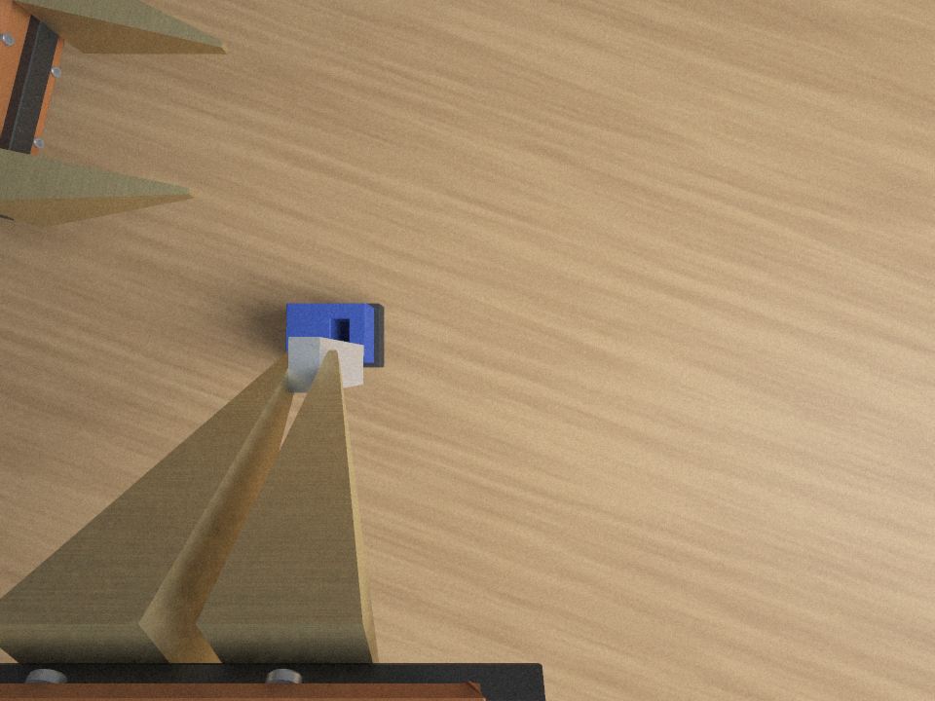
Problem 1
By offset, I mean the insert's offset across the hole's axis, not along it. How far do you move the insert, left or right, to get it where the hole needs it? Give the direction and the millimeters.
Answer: 17.5 mm left
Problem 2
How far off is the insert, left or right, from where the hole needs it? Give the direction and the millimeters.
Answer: 17.5 mm right
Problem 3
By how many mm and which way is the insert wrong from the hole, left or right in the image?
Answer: 17.5 mm right
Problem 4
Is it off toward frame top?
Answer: No
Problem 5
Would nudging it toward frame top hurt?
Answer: No
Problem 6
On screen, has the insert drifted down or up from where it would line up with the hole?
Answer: Down
